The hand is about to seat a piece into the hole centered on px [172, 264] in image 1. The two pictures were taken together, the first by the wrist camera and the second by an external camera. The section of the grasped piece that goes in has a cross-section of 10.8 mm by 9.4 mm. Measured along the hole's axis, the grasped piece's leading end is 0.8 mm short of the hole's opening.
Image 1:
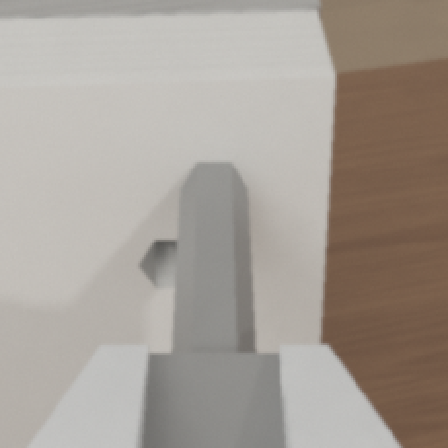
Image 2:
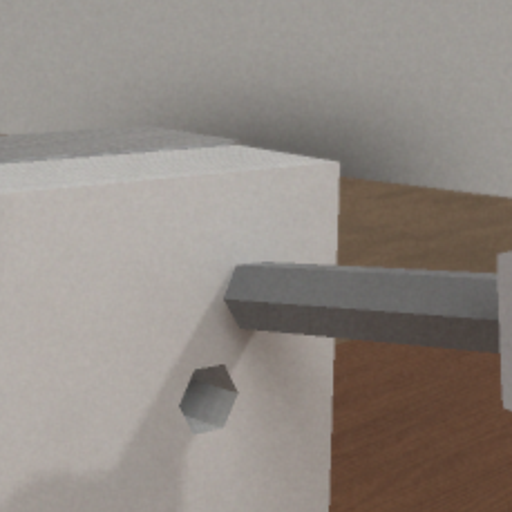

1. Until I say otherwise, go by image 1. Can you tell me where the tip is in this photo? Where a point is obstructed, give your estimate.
(214, 187)
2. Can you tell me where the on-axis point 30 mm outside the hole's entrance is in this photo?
(179, 379)
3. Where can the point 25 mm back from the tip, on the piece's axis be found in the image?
(214, 259)
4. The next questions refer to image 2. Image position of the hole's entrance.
(209, 399)
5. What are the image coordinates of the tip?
(250, 294)
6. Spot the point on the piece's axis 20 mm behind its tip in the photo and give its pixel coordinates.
(338, 301)
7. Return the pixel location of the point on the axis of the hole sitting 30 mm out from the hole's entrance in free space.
(352, 444)
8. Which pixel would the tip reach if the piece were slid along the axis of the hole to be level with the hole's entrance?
(246, 294)
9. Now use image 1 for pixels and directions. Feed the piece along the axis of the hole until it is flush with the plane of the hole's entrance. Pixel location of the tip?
(213, 184)
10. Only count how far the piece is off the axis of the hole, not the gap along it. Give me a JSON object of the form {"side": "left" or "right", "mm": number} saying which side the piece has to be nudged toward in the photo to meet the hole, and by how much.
{"side": "left", "mm": 7.7}
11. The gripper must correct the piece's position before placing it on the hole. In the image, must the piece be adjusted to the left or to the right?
To the left
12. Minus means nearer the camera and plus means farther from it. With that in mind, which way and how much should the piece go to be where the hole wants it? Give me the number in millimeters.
+14.6 mm
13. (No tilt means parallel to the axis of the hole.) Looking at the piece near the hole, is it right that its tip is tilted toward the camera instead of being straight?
No
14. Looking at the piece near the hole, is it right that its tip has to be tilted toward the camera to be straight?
Yes
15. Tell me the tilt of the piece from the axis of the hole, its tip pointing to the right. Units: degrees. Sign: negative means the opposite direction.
+3
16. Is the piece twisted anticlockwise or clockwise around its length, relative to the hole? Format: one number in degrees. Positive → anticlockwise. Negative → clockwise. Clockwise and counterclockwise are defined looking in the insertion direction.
-1
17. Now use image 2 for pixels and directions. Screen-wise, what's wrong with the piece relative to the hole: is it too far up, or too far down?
It's too far up on the screen.
